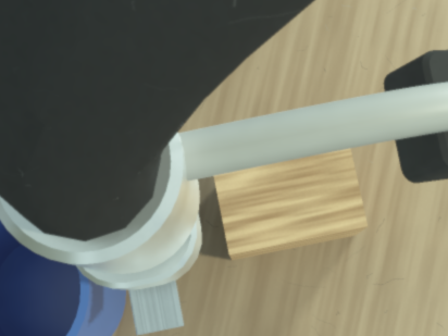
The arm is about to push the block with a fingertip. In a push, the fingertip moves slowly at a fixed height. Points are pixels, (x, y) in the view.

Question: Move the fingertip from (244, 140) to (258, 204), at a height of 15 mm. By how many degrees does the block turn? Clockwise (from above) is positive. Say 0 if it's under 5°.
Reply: -26
